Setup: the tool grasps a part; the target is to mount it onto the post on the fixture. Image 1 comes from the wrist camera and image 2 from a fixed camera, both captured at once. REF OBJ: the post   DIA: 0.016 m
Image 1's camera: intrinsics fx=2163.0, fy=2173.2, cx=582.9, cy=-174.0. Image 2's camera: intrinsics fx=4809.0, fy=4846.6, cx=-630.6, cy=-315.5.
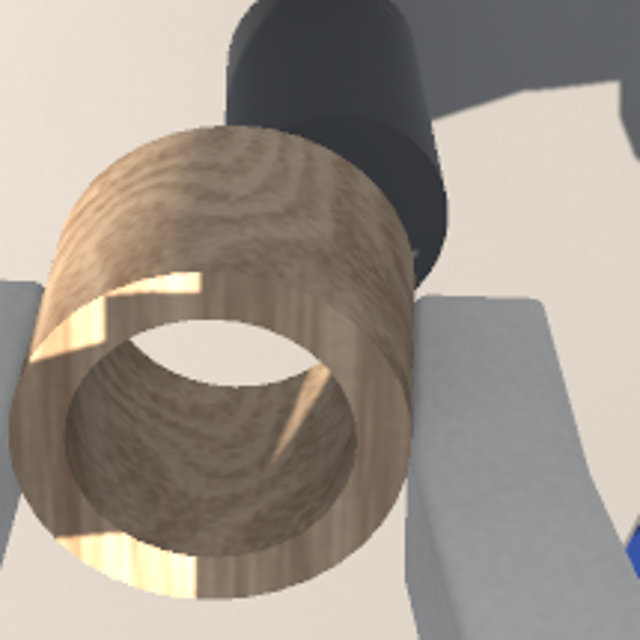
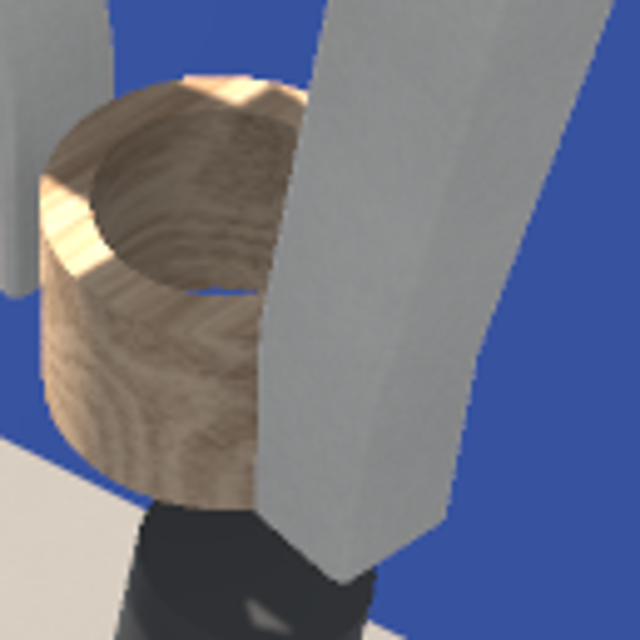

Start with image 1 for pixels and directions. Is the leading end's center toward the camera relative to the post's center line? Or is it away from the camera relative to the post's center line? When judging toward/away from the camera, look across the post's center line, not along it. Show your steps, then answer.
Image 1: leading end at (236, 279), post at (336, 220)
Image 2: leading end at (220, 380), post at (256, 559)
Let g be the gap along the axis, d the offset away from image 1's camera, and s the offset to the right in image 1
s ≈ -6.9 mm
In image 1 it looks 3.1 mm out along the axis: 0.42 g + 0.91 d + 0.05 s = 3.1
In image 2 it looks 10.7 mm out along the axis: 0.7 g - 0.59 d - 0.4 s = 10.7
Solving: g = 10.5 mm, d = -1.0 mm
=> toward

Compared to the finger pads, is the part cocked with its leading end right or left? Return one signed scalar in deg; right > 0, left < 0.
0

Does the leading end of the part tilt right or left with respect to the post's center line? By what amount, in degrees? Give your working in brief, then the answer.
Leading end at (236, 279)
10 mm back along its center line: (221, 372)
If it were straight, that would be at (235, 352)
The difference has a component of 14.1 px left
At about 16.49 px/mm, that's 14.1 / 16.49 = 0.9 mm
Its back end leans asin(0.9 / 10) = 5° that way, so its leading end points right
=> right, 5°

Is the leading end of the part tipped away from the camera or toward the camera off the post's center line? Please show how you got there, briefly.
If it were straight, the part would be seen about 26° from end-on
It's seen about 35° from end-on
Its back end leans 35 - 26 = 9° away from the camera, so its leading end points toward the camera
=> toward
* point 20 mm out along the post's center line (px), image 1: (347, 356)
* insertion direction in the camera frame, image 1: [-0.15, -0.25, 0.96]
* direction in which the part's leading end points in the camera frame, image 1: [-0.06, -0.38, 0.92]
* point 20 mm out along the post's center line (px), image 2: (310, 344)
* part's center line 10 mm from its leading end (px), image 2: (221, 273)
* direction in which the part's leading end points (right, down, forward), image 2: [0.10, 0.78, 0.61]
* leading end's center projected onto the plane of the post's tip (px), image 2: (194, 489)
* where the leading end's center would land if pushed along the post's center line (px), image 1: (237, 212)

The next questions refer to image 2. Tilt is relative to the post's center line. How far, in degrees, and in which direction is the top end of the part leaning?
9° to the left

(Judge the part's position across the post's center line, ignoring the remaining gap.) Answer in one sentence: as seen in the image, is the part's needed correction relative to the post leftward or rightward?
Its needed correction is rightward.

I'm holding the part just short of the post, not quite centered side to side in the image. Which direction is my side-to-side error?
Leftward.
